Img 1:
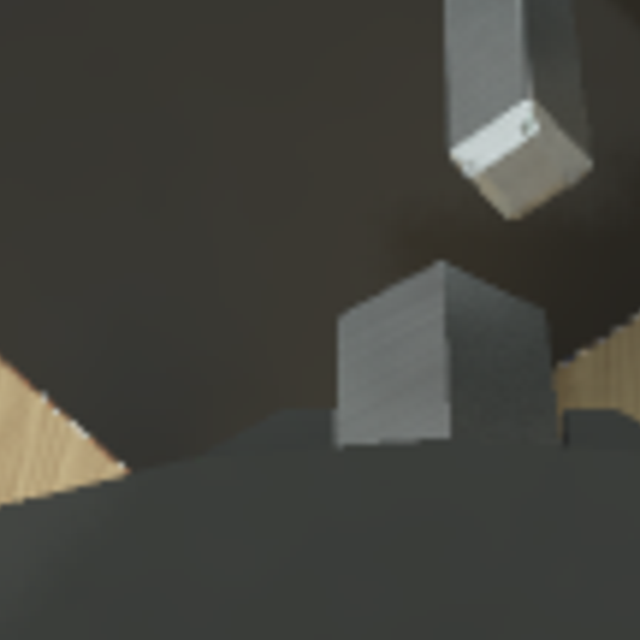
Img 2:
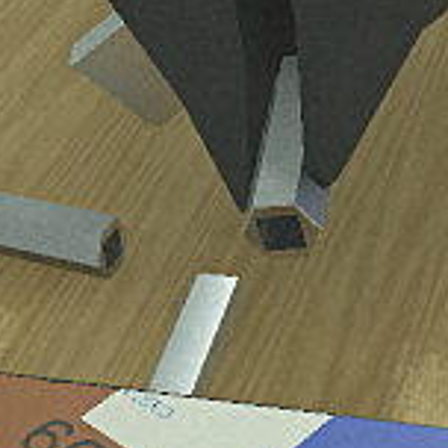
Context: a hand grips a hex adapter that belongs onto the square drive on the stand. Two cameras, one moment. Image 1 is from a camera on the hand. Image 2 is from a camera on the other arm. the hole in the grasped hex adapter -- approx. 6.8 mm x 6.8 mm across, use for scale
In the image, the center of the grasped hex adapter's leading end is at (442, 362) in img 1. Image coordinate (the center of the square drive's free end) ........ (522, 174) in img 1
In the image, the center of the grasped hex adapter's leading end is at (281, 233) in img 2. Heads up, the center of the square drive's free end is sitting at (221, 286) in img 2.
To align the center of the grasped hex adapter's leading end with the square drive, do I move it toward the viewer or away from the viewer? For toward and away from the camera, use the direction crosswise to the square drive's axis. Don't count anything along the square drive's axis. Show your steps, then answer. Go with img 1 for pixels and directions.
Img 1: leading end at (442, 362), square drive at (522, 174)
Img 2: leading end at (281, 233), square drive at (221, 286)
Let g be the gap along the axis, d the offset away from img 1's camera, and s the offset to the right in img 1
s ≈ -5.1 mm
In img 1 it looks 9.8 mm out along the axis: 0.57 g + 0.82 d + 0.03 s = 9.8
In img 2 it looks 10.9 mm out along the axis: 0.67 g - 0.4 d - 0.63 s = 10.9
Solving: g = 13.2 mm, d = 2.9 mm
=> toward

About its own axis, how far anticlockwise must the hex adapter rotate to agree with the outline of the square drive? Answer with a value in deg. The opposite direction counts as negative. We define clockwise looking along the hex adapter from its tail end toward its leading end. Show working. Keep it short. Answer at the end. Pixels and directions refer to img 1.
Across its leading end, its midline runs from (348, 412) to (538, 312)
Matched to the square drive, that would run from (357, 424) to (529, 300)
So it's rolled about 8° clockwise
=> +8

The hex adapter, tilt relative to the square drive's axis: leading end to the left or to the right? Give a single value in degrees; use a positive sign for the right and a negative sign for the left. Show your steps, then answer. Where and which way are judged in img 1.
Leading end at (442, 362)
10 mm back along its center line: (447, 466)
If it were straight, that would be at (446, 489)
The difference has a component of 2.4 px to the right
At about 19.79 px/mm, that's 2.4 / 19.79 = 0.1 mm
Its tail end leans asin(0.1 / 10) = 1° that way, so its leading end points to the left
=> -1

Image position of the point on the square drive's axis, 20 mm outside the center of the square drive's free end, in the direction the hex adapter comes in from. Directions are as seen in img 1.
(541, 397)

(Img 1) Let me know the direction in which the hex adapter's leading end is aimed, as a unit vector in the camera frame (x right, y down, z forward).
[-0.03, -0.33, 0.94]

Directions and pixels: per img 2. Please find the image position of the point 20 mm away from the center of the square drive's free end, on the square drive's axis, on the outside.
(255, 206)

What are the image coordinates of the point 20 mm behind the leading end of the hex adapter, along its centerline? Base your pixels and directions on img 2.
(297, 147)

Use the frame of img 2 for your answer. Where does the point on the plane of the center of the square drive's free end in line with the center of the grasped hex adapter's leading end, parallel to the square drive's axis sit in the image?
(260, 287)

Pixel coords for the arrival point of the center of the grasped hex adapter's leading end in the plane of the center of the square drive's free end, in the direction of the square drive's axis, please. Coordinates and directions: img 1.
(438, 219)

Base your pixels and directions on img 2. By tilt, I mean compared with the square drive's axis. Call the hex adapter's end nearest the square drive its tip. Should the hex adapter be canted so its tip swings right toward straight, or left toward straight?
Left

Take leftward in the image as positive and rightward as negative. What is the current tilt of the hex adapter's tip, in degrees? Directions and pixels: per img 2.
-7°
